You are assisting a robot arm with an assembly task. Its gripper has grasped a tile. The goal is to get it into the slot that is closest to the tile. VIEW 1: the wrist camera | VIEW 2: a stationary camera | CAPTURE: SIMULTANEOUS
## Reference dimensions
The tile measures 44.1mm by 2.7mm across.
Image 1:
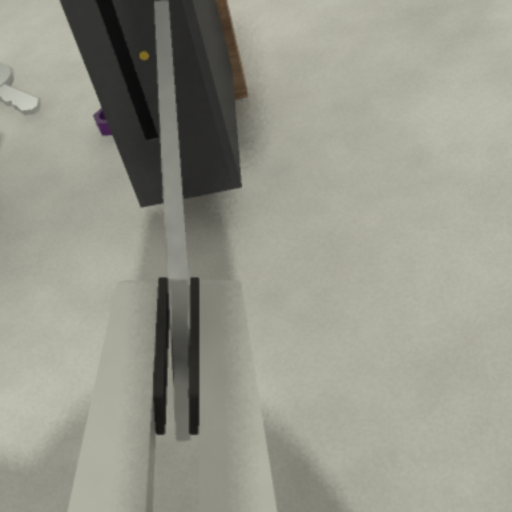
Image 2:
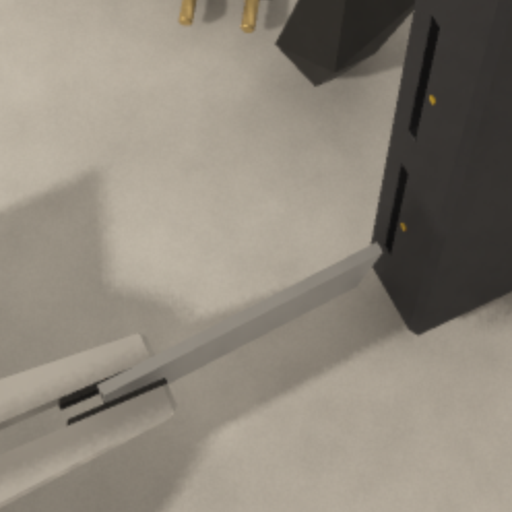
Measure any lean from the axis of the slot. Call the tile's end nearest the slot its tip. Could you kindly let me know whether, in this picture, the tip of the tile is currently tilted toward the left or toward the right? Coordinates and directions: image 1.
The tip is tilted toward the left.

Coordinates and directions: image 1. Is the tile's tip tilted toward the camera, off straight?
Yes.

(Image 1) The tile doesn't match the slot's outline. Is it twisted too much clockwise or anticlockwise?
clockwise

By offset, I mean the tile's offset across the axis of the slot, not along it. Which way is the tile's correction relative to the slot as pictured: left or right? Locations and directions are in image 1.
Left

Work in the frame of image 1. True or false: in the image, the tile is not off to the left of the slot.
True
